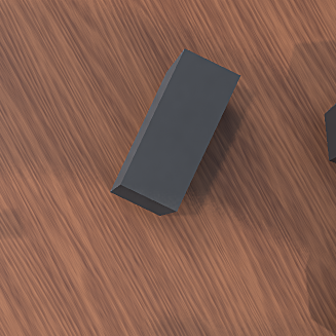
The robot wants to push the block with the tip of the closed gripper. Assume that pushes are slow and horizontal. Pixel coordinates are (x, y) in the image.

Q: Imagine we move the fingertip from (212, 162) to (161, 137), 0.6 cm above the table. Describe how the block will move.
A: It slides along with almost no turn.

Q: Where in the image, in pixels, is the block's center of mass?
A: (171, 137)

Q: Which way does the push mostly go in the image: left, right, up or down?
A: left
